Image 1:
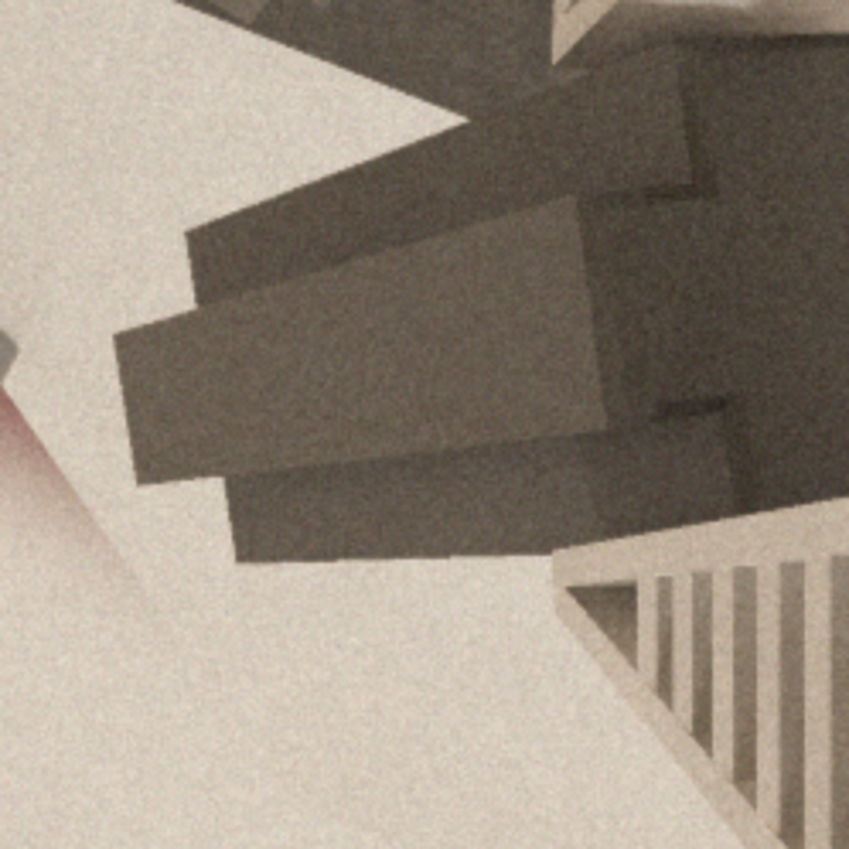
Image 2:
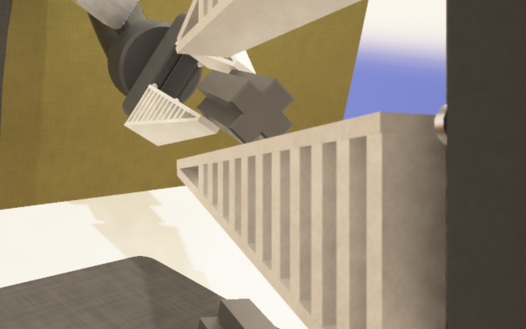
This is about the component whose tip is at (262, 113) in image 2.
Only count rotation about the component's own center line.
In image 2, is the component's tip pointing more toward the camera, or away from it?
toward
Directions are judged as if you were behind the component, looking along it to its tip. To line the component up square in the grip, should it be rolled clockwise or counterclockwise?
clockwise
